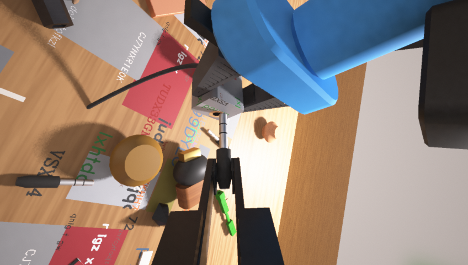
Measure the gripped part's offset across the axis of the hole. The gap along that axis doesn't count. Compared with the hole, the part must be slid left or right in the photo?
Left
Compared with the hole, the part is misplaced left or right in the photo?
Right
